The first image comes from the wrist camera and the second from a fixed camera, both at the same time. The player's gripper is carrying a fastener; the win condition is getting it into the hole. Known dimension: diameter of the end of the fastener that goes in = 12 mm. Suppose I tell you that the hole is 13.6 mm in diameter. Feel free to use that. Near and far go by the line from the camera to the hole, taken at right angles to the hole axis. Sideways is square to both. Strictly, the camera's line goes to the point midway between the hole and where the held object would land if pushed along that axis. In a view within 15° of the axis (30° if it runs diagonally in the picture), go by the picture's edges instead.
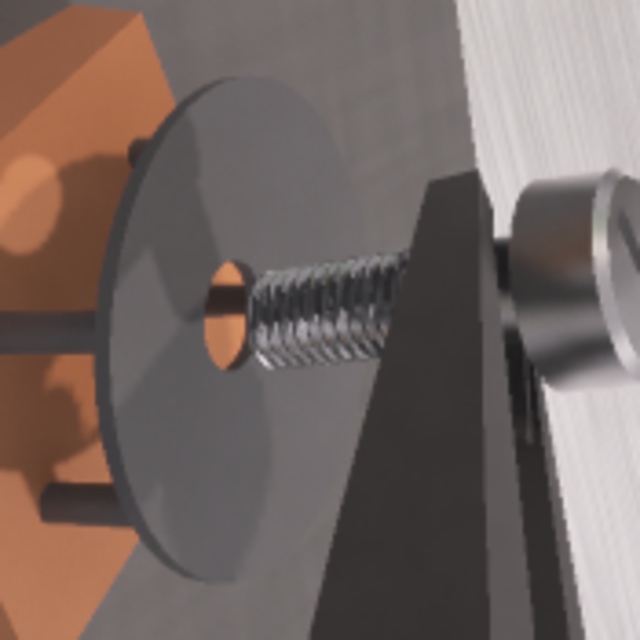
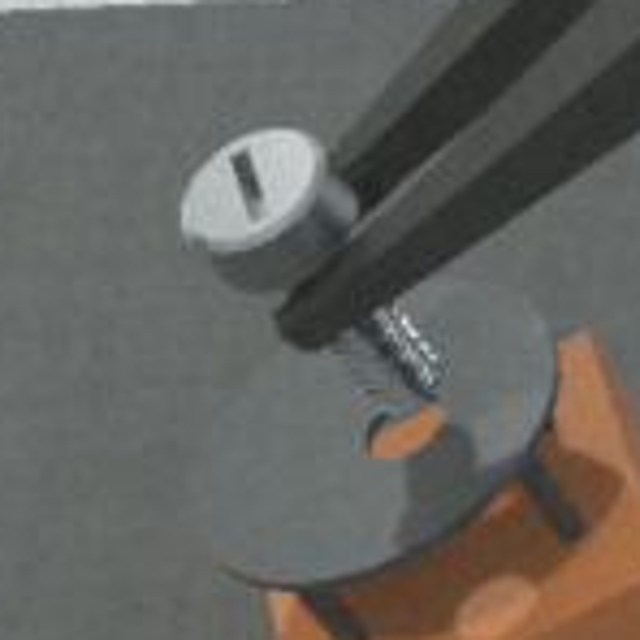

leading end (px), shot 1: (271, 320)
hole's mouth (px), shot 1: (233, 314)
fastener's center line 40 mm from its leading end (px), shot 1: (562, 281)
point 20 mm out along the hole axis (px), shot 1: (368, 312)
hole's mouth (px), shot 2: (404, 425)
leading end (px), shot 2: (406, 385)
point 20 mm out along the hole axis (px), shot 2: (343, 341)
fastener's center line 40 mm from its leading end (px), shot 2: (282, 226)
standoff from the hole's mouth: 9.1 mm
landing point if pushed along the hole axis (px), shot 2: (432, 423)
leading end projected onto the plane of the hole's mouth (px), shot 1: (210, 321)

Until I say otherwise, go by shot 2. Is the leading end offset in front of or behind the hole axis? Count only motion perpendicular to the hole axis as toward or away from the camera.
in front

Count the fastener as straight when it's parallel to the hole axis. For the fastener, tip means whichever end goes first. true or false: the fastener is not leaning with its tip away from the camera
false

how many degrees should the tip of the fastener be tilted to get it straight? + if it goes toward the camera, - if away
+5.9°

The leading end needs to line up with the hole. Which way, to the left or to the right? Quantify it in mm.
left, 3.7 mm

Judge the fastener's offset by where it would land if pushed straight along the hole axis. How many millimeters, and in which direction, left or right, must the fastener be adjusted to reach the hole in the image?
3.7 mm, left

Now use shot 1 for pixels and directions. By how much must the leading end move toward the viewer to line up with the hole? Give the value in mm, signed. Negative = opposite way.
-5.2
